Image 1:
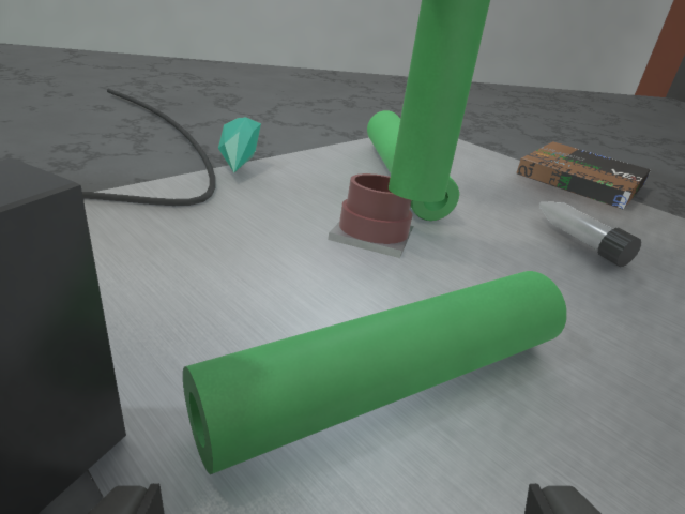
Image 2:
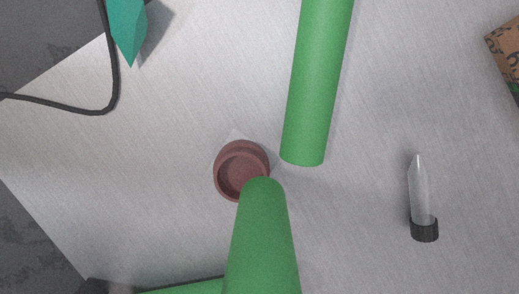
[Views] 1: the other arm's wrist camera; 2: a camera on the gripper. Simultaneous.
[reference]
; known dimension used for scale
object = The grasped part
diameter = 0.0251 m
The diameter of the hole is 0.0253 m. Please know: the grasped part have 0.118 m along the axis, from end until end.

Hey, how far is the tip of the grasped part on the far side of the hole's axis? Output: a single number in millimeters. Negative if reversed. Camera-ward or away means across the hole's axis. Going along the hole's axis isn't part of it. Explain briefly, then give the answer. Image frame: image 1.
Image 1: tip at [416, 192], hole at [382, 183]
Image 2: tip at [262, 197], hole at [240, 177]
Let g be the gap along the axis, d the offset away from image 1's camera, and s the offset to the right in image 1
s ≈ 15.8 mm
In image 1 it looks -1.2 mm out along the axis: 0.96 g + 0.27 d - 0.01 s = -1.2
In image 2 it looks 8.6 mm out along the axis: 0.32 g - 0.91 d + 0.24 s = 8.6
Solving: g = 0.4 mm, d = -5.2 mm
=> -5.2
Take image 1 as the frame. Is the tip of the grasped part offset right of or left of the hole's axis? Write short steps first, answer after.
Tip at [416, 192], hole at [382, 183]
Gap along the axis ≈ 0.3 mm
Pushed straight in, it lands at [416, 192]
Its miss has a component of 35.4 px right
Scale that way ≈ 2.24 px/mm
Offset = 35.4 / 2.24 = 15.8 mm
=> Right
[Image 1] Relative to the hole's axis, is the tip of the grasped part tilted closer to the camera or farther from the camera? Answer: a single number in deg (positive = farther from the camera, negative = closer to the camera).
0
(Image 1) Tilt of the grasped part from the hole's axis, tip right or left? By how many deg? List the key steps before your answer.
Tip at [416, 192]
50 mm back along its center line: [440, 72]
If it were straight, that would be at [442, 72]
The difference has a component of 1.6 px left
At about 2.53 px/mm, that's 1.6 / 2.53 = 0.6 mm
Its back end leans asin(0.6 / 50) = 1° that way, so its tip points right
=> 1 deg right
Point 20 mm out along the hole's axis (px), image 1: [390, 139]
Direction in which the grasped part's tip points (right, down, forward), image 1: [-0.13, 0.90, 0.43]
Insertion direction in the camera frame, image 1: [-0.14, 0.89, 0.42]
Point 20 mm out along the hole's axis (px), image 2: [237, 191]
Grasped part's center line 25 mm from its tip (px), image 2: [262, 217]
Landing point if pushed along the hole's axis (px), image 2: [262, 197]
